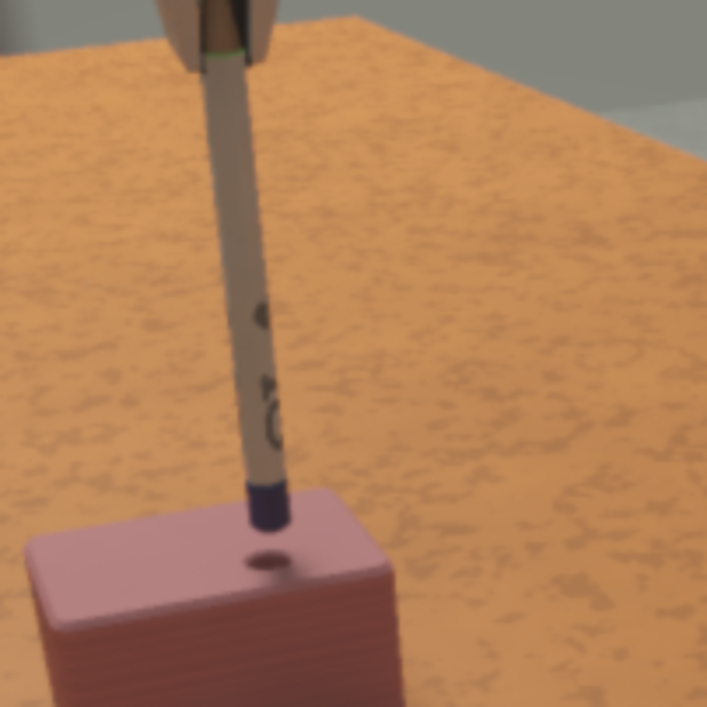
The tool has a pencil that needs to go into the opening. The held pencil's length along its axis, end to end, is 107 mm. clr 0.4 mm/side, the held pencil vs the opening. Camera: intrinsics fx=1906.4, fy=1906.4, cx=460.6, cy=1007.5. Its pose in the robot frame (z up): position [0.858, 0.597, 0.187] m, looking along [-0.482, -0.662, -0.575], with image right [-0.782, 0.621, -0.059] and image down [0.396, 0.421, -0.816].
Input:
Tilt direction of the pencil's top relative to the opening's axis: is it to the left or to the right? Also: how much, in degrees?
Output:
1° right
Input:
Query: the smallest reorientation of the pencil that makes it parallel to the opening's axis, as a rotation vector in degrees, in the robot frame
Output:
[3, -1, 0]
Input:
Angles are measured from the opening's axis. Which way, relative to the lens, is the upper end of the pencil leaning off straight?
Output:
Toward the lens
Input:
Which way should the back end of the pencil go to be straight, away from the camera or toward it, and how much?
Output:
Away from the camera, 3 degrees.
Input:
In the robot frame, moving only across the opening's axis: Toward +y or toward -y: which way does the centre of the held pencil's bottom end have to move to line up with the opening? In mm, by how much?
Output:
0.4 mm -y
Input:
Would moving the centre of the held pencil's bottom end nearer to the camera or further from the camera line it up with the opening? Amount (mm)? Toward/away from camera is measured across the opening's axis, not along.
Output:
0.4 mm nearer
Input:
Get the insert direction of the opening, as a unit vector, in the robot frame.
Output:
[0.00, 0.00, -1.00]
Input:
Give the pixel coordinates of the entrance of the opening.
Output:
x=268, y=559
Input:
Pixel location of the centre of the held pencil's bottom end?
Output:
x=271, y=526
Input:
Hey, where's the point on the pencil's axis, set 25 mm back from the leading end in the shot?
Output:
x=258, y=407
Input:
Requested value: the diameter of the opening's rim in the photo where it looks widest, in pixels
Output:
46
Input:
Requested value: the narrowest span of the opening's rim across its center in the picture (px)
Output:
17
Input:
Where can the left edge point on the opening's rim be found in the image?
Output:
x=245, y=562
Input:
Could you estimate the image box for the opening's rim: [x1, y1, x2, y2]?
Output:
[245, 550, 291, 568]
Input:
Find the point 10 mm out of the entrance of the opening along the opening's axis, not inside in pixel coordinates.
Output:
x=263, y=513
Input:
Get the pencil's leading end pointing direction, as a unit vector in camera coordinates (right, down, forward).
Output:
[0.04, 0.79, 0.61]
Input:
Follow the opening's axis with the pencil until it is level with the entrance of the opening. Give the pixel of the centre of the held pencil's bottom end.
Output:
x=275, y=558
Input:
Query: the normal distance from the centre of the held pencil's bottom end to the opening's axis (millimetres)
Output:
1.4
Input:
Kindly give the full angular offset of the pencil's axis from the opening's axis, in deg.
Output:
3
